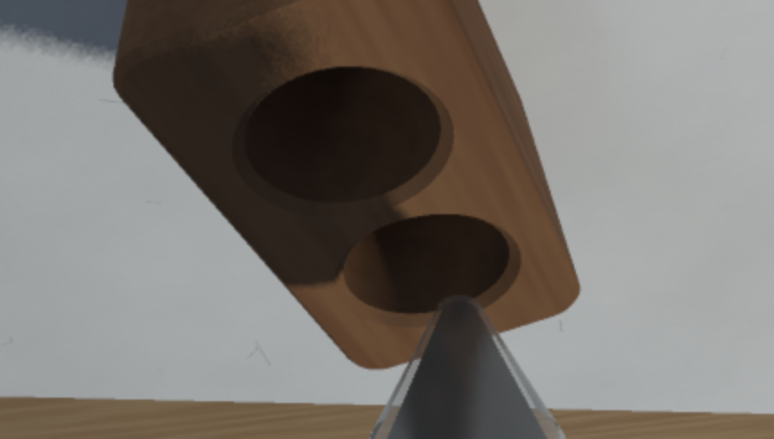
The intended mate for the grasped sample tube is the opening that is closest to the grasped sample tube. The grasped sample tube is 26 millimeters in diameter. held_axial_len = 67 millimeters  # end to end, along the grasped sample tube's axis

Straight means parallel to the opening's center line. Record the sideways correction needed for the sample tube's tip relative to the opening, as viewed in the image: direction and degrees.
Left, 6°
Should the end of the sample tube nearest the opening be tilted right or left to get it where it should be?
left
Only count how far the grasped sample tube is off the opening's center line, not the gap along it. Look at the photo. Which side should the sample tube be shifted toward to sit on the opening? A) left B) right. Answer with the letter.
A
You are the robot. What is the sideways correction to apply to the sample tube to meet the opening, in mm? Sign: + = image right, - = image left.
-3.8 mm
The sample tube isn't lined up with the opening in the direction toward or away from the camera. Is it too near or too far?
Too near
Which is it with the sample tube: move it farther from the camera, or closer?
Move it farther from the camera, 3.6 mm.
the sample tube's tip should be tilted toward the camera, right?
yes
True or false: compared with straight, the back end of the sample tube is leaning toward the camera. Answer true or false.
true
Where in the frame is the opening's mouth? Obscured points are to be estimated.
[428, 274]
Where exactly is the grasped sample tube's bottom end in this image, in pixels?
[459, 309]
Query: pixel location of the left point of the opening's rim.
[345, 289]
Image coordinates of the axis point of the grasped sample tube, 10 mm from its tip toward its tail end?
[462, 366]
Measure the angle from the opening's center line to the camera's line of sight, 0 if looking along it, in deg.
56
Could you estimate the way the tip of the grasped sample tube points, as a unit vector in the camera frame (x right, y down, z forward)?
[0.02, -0.51, 0.86]
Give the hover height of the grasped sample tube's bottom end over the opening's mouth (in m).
0.0095
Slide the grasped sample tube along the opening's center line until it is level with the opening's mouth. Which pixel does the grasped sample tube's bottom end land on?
[449, 257]
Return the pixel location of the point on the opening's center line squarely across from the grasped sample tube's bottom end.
[437, 326]
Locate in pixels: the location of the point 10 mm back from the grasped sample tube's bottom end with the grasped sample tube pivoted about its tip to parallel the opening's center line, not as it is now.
[471, 371]
